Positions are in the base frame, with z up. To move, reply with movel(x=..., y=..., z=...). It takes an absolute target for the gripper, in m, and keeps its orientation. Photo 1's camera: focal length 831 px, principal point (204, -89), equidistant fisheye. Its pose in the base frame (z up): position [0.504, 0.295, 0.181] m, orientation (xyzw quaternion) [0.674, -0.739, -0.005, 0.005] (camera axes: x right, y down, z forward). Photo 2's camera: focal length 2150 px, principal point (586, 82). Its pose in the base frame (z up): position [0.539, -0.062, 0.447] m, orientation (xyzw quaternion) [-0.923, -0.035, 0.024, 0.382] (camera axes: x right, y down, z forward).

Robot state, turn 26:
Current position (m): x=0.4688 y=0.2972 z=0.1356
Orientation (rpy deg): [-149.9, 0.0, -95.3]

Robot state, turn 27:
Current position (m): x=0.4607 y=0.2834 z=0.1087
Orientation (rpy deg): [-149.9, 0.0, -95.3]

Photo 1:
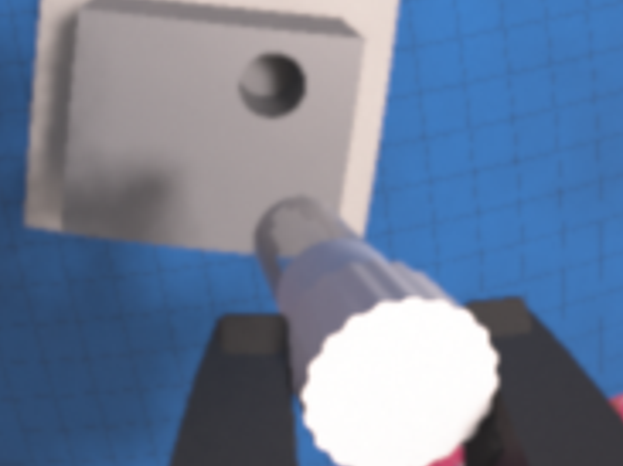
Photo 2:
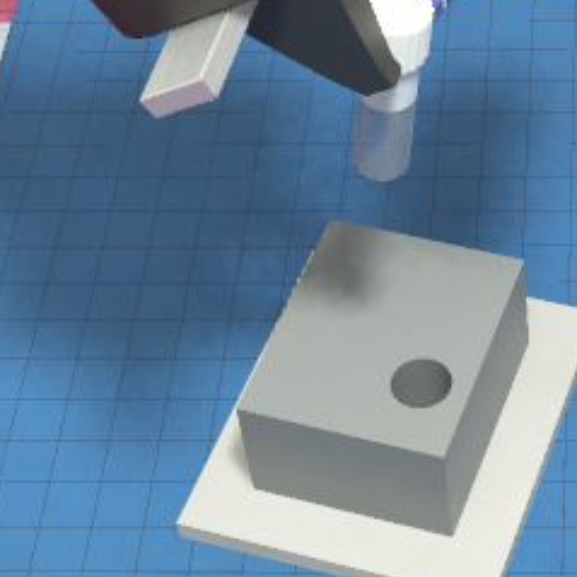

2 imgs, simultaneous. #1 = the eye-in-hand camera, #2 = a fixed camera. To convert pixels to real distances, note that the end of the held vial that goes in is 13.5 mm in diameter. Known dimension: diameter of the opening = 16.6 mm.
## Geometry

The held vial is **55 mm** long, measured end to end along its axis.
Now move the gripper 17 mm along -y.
movel(x=0.4607, y=0.2664, z=0.1087)

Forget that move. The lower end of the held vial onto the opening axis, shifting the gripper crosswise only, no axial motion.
movel(x=0.4648, y=0.2801, z=0.1087)

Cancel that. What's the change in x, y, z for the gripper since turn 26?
x=-0.0081 y=-0.0138 z=-0.0269
